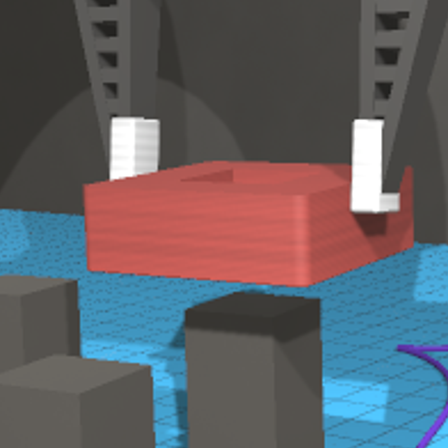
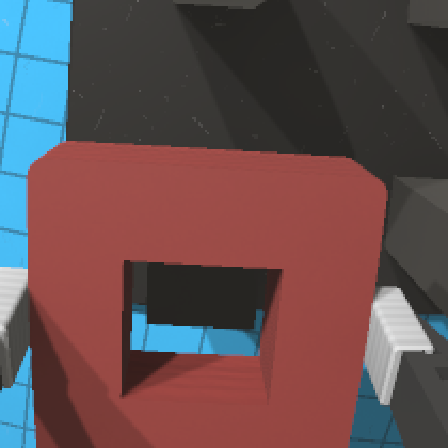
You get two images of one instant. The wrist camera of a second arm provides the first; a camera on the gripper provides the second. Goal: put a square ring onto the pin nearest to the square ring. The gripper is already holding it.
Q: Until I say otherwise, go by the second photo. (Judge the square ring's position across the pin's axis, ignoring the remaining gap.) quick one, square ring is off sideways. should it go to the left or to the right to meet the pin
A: to the right
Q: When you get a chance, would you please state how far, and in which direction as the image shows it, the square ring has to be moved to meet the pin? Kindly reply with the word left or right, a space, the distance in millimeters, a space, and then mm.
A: right 1 mm
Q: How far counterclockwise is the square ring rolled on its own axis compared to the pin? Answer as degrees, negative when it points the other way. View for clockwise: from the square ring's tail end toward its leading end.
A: 0.0
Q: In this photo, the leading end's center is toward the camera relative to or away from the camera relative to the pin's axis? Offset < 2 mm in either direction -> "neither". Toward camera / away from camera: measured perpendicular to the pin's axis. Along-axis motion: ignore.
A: neither
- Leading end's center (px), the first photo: (255, 258)
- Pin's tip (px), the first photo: (253, 303)
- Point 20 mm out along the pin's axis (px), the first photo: (250, 217)
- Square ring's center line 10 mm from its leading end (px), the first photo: (253, 214)
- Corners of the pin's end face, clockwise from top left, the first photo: (183, 309), (235, 291), (320, 298), (272, 317)
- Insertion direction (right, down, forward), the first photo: [0.03, 0.99, 0.14]
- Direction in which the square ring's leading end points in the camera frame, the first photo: [0.03, 0.99, 0.14]
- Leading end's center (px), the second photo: (198, 294)
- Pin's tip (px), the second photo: (203, 276)
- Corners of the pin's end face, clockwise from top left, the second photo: (149, 219), (263, 225), (254, 329), (145, 324)
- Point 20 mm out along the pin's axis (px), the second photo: (204, 315)
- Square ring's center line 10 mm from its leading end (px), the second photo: (198, 315)
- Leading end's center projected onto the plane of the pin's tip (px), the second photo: (198, 275)
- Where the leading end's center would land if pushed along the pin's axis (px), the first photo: (256, 304)
